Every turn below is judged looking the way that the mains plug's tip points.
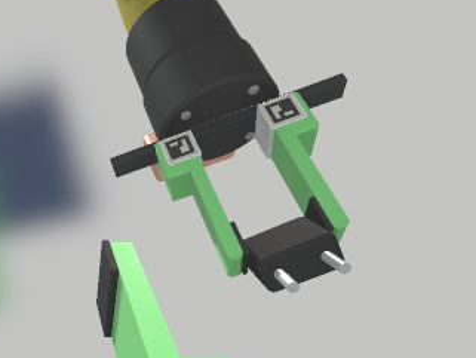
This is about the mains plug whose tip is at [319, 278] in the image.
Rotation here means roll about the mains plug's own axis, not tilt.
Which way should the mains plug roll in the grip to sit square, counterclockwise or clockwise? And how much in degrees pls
Counterclockwise, 6°
